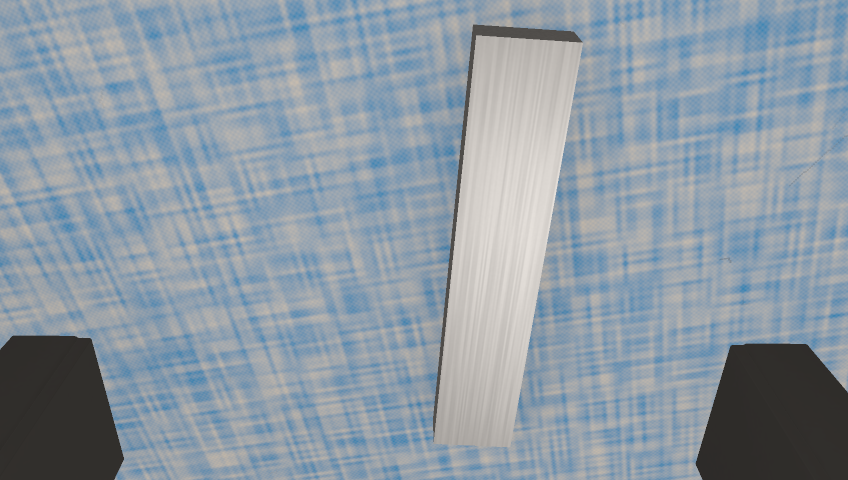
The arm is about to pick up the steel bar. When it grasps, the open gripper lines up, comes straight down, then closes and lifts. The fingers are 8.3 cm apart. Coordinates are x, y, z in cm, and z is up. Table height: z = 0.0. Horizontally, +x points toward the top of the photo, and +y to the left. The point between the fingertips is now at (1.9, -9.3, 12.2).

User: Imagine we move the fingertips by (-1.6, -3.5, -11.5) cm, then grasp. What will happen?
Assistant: It's held firmly, and lifts cleanly.
